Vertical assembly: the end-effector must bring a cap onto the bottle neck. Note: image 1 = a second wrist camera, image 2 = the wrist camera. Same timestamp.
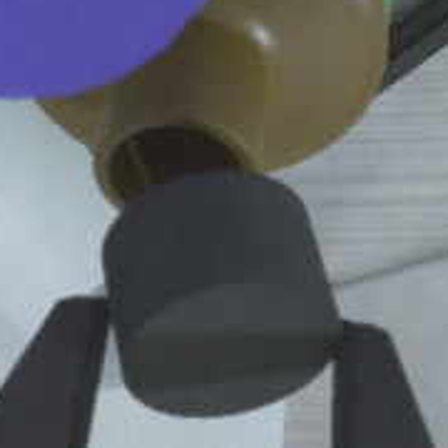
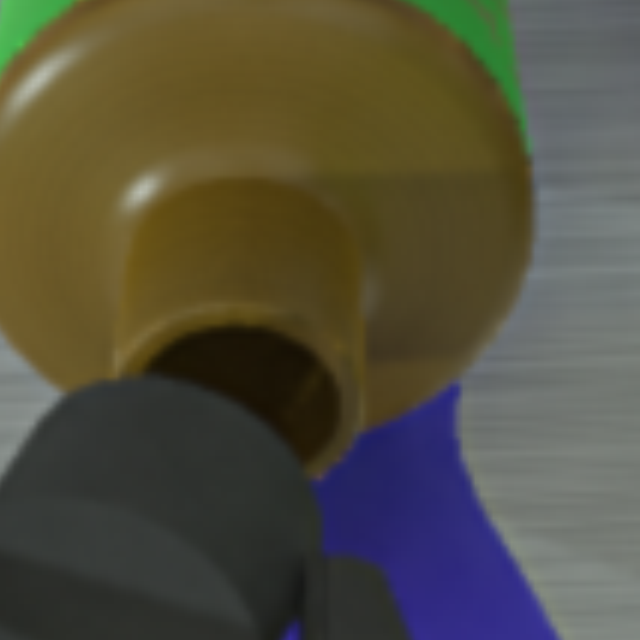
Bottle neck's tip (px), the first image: (176, 176)
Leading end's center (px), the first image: (205, 240)
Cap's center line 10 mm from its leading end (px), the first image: (224, 317)
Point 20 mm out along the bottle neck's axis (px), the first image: (155, 318)
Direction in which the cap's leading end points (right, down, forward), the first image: [-0.23, -0.69, 0.68]
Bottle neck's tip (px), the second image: (237, 406)
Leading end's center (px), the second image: (171, 506)
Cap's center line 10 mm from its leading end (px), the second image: (122, 593)
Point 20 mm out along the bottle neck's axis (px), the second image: (227, 597)
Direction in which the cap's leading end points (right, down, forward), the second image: [0.29, -0.47, 0.83]
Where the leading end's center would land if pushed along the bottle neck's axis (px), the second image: (179, 415)
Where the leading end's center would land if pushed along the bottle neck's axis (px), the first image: (214, 171)

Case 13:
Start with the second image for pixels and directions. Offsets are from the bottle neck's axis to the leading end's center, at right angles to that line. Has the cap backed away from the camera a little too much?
Yes

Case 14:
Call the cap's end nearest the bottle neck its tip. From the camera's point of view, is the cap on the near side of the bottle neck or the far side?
The far side.

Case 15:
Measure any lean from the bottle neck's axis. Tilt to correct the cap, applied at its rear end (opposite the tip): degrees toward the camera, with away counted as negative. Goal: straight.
-3°

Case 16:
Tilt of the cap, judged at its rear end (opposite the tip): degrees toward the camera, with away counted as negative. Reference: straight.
3°

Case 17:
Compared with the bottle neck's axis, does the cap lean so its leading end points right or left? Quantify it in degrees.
Right, 16°

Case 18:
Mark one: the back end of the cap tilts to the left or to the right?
left

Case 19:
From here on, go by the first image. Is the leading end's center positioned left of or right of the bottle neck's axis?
Right

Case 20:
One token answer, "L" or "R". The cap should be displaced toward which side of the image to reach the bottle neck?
L

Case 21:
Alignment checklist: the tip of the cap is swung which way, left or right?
left

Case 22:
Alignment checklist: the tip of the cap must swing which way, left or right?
right
